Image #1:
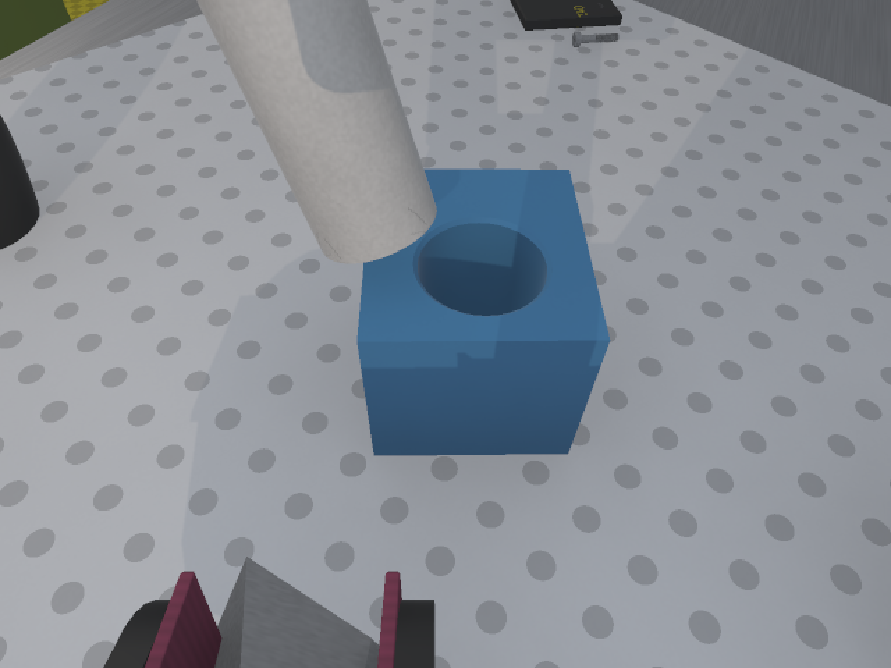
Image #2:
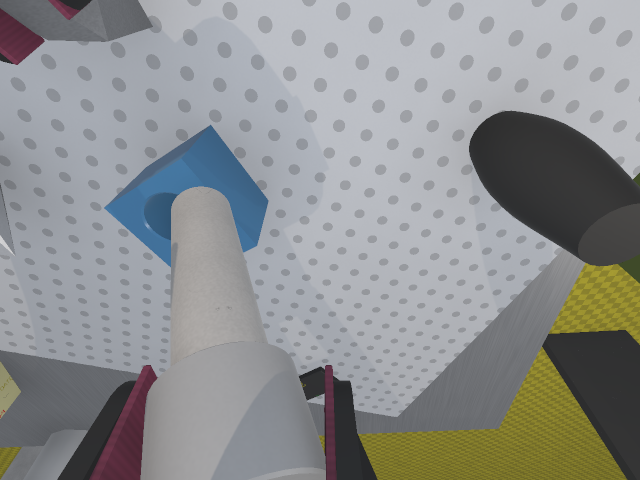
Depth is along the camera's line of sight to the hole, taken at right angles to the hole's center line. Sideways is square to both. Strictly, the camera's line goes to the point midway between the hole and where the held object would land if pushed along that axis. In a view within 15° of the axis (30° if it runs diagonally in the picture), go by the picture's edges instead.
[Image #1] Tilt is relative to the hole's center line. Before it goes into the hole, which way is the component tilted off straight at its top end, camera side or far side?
Far side

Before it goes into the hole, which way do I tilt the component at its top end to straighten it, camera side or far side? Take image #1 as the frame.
Camera side

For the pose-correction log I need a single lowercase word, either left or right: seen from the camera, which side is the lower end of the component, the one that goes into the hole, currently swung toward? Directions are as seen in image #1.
right

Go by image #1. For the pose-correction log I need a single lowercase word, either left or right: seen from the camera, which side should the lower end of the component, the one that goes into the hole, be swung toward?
left

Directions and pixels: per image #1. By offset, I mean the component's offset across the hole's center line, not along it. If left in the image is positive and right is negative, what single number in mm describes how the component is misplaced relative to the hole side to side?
+18 mm

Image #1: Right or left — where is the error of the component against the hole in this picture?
Left
